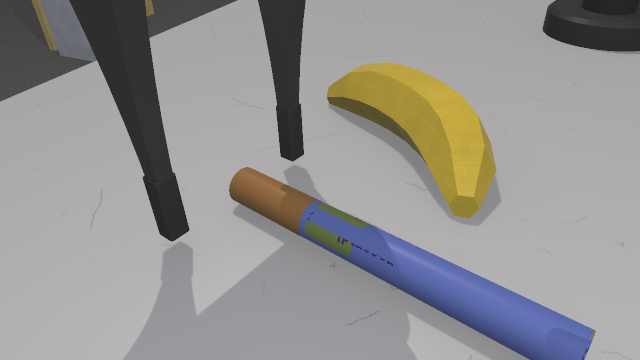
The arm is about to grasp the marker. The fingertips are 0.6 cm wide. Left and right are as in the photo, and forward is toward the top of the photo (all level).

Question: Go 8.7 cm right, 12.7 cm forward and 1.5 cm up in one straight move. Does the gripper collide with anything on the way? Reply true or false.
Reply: true
